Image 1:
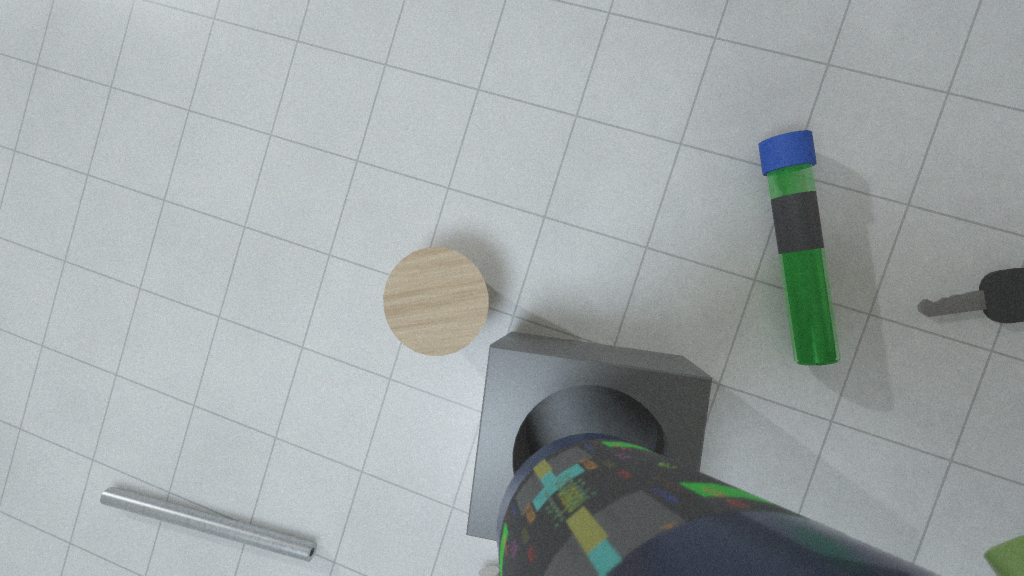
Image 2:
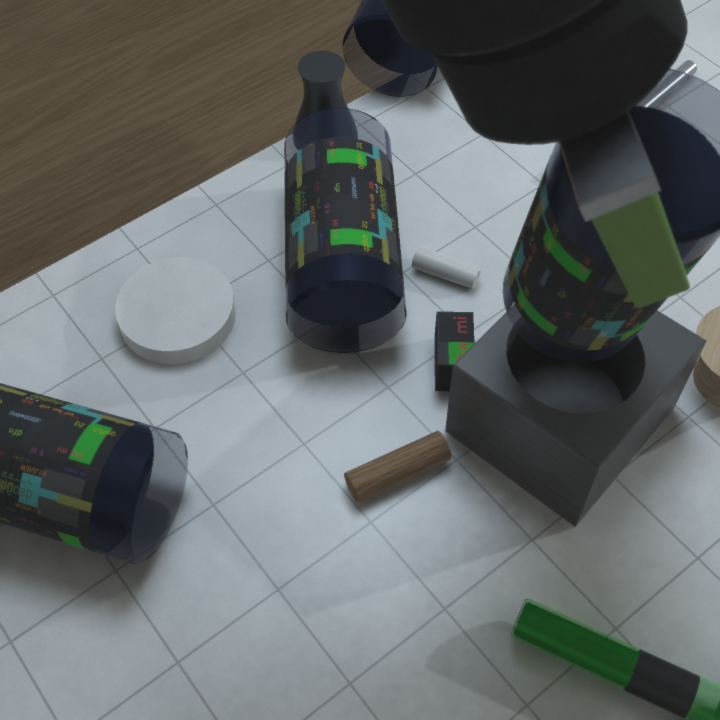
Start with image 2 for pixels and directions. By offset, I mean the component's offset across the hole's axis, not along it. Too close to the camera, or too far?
Too far.
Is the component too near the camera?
No
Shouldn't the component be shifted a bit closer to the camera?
Yes
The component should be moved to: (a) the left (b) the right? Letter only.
b
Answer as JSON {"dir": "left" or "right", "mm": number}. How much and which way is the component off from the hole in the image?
{"dir": "left", "mm": 7.2}
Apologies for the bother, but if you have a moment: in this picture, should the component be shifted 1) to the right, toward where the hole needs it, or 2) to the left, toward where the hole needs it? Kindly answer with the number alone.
1
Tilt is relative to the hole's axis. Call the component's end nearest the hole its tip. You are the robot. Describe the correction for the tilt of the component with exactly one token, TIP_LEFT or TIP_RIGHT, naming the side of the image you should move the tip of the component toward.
TIP_RIGHT
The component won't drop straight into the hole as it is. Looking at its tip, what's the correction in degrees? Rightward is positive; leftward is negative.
+7°
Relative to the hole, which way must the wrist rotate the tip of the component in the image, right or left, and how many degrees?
Right, 7 degrees
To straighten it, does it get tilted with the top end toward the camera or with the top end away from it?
Top away
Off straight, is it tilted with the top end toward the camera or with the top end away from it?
Top toward
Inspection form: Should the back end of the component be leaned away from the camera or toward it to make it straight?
The back end should be leaned 15° away from the camera.
